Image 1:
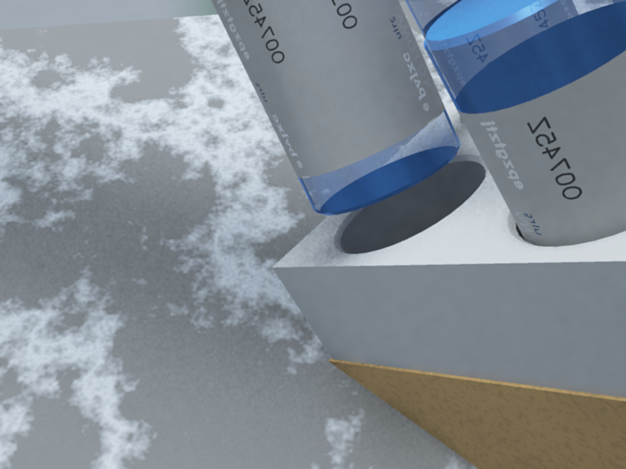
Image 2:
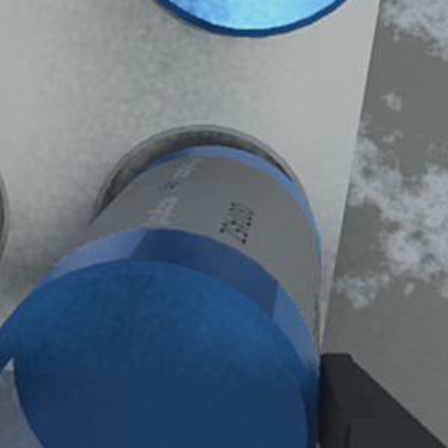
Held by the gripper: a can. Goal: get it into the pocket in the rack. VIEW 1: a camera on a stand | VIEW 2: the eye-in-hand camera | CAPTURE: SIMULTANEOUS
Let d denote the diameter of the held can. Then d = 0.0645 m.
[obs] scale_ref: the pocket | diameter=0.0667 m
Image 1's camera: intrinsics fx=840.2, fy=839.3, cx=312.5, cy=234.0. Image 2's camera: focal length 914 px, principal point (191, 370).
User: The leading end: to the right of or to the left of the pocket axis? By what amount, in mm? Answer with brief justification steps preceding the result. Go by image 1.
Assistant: Leading end at (387, 179), pocket at (408, 202)
Gap along the axis ≈ 13.5 mm
Pushed straight in, it lands at (403, 206)
Its miss has a component of 6.9 px left
Scale that way ≈ 2.46 px/mm
Offset = 6.9 / 2.46 = 2.8 mm
Answer: left, 2.8 mm

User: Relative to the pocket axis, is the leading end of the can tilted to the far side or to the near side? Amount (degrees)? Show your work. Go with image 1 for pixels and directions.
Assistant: If it were straight, the can would be seen about 72° from end-on
It's seen about 78° from end-on
Its rear end leans 78 - 72 = 6° to the far side, so its leading end points to the near side
Answer: near side, 6°

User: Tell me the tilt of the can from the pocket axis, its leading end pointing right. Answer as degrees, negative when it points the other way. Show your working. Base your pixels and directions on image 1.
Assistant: Leading end at (387, 179)
50 mm back along its center line: (335, 65)
If it were straight, that would be at (326, 72)
The difference has a component of 11.1 px right
At about 2.6 px/mm, that's 11.1 / 2.6 = 4.3 mm
Its rear end leans asin(4.3 / 50) = 5° that way, so its leading end points left
Answer: -5

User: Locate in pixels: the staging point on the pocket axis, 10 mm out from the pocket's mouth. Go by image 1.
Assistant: (397, 182)

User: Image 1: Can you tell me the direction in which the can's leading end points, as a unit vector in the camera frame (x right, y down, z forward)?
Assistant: [0.43, 0.87, 0.23]

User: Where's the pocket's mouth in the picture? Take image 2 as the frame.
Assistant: (201, 239)

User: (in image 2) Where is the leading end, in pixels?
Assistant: (212, 253)

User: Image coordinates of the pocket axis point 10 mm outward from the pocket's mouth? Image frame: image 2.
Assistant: (202, 248)

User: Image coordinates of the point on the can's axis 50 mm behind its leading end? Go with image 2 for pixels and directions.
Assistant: (190, 309)

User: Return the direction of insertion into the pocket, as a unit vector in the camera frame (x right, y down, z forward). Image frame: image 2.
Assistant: [0.00, -0.39, 0.92]

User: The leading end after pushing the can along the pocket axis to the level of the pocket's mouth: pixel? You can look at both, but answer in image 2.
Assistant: (211, 242)

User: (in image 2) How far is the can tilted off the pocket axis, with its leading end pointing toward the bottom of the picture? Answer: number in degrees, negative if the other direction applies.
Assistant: -1
